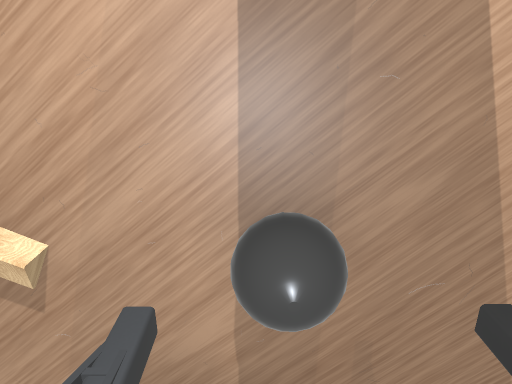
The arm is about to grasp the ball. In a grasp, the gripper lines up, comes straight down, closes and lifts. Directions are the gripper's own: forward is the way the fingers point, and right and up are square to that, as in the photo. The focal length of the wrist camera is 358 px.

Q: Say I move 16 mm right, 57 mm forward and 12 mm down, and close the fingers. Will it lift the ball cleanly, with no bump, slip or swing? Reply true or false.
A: false

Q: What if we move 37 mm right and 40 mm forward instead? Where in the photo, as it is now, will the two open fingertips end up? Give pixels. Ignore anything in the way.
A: (265, 257) and (508, 256)

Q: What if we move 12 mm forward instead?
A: (165, 297) and (456, 295)

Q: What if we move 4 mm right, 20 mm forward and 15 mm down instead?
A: (183, 316) and (448, 314)

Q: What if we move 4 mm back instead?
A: (153, 329) and (484, 326)
